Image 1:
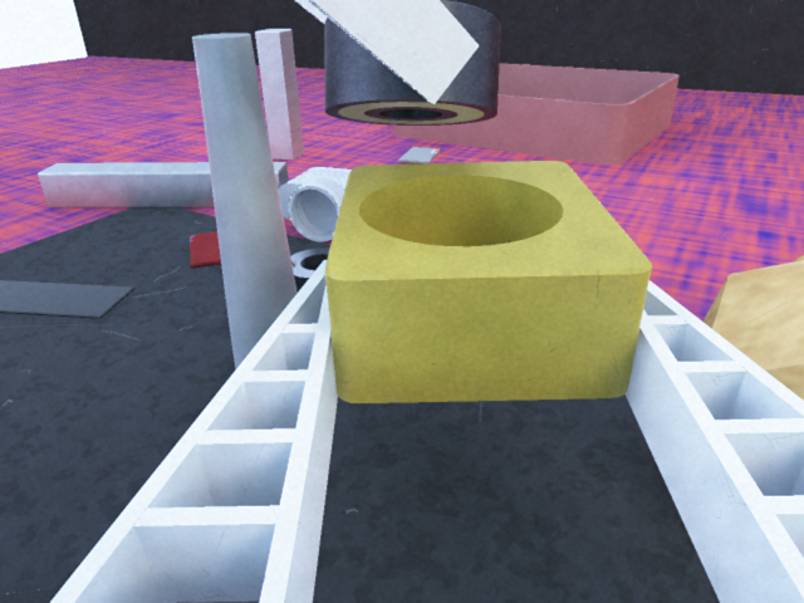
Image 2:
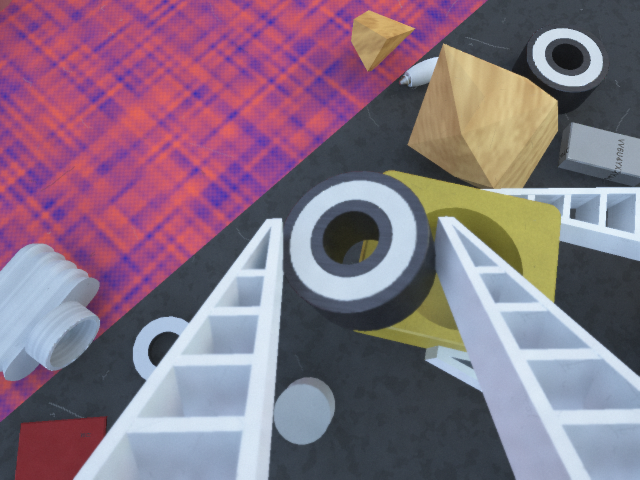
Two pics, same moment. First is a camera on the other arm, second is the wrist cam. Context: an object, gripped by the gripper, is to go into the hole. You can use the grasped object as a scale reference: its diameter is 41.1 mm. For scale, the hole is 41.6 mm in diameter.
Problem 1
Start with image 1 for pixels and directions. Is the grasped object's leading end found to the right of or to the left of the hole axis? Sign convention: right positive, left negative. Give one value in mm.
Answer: -11

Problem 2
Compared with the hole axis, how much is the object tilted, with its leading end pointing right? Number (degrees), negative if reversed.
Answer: -1

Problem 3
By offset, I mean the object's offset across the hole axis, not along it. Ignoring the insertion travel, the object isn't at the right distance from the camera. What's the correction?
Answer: Bring it closer to the camera.

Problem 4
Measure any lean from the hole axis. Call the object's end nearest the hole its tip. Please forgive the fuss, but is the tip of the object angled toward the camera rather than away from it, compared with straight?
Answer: Yes

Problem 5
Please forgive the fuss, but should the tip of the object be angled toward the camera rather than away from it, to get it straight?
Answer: No
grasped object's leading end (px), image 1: (411, 114)
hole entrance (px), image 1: (459, 205)
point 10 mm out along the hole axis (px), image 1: (460, 157)
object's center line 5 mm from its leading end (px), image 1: (411, 92)
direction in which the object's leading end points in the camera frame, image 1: [-0.02, 0.99, 0.16]
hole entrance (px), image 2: (459, 266)
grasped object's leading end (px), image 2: (367, 263)
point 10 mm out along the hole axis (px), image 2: (468, 258)
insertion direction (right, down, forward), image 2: [-0.01, 0.30, 0.95]
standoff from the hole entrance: 12 mm
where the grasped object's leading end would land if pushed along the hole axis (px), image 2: (363, 273)
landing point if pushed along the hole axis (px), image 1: (411, 164)

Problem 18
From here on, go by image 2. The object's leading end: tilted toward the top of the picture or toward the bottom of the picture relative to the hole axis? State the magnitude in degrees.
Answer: 7° down

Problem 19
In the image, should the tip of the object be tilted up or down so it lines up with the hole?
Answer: up
